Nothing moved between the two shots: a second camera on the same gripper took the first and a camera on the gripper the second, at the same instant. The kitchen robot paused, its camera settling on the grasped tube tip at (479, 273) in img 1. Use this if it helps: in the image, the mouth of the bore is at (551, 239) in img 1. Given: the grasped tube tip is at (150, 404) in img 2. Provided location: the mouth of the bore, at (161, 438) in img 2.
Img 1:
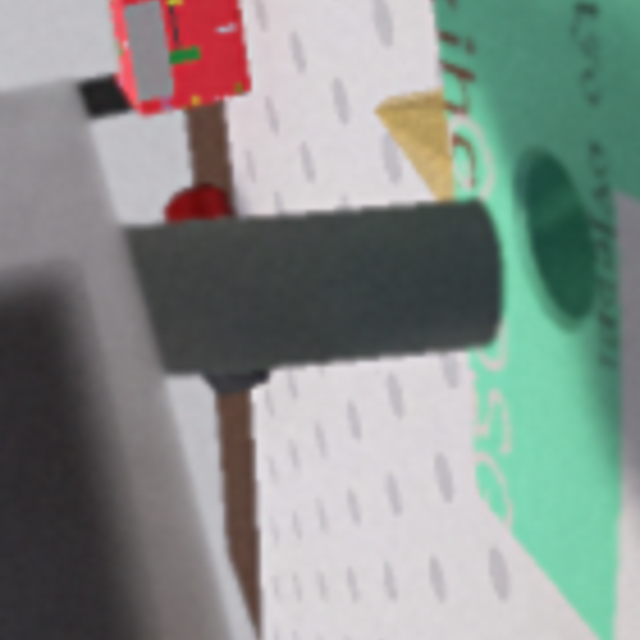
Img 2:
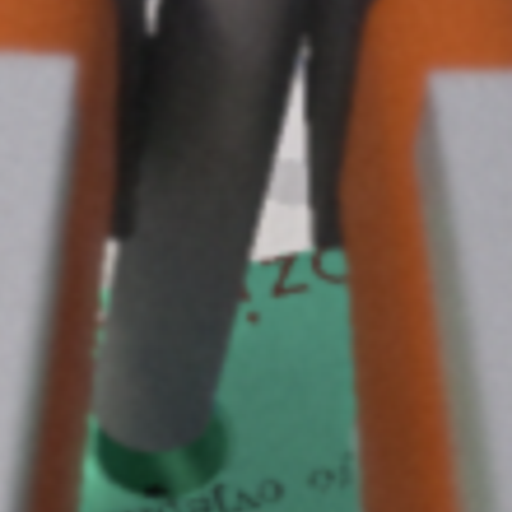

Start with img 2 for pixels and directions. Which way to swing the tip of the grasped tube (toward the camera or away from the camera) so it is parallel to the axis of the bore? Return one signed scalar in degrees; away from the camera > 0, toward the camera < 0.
7
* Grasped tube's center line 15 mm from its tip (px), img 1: (274, 291)
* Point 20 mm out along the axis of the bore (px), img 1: (289, 309)
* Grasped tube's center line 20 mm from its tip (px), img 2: (185, 243)
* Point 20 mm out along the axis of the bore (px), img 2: (169, 308)
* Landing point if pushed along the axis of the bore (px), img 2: (148, 438)
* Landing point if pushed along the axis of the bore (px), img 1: (551, 253)
